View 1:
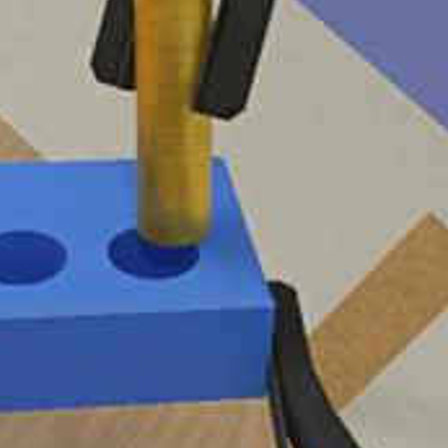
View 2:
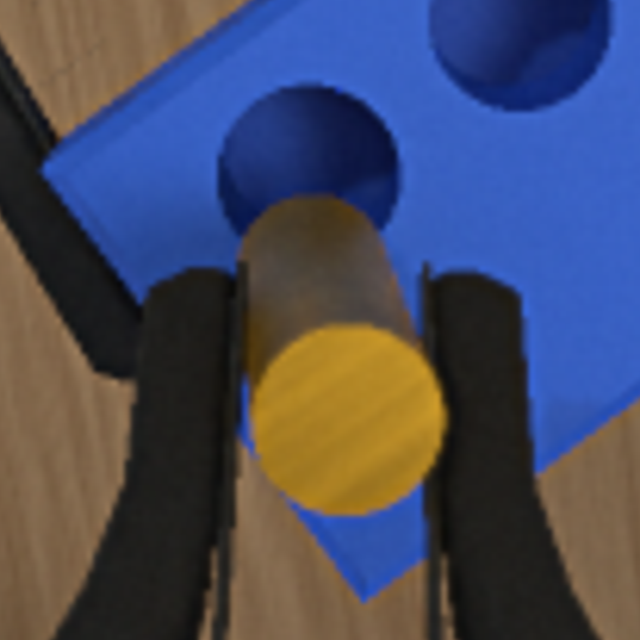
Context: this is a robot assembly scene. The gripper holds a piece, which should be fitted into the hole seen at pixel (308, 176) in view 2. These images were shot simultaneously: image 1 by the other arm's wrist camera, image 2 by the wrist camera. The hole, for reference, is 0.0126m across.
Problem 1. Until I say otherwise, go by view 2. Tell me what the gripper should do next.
Tilt the piece's tail end 3 degrees left, pivoting on its tip. Shift the piece 0.6 cm up in the image. Then slide it straight in.
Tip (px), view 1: (174, 226)
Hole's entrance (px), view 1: (153, 251)
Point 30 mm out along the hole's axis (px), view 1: (162, 50)
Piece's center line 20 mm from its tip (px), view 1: (174, 96)
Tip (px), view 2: (312, 269)
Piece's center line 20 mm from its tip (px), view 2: (327, 334)
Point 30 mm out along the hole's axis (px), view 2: (302, 258)
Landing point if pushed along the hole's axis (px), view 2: (312, 268)
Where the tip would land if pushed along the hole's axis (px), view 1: (173, 229)
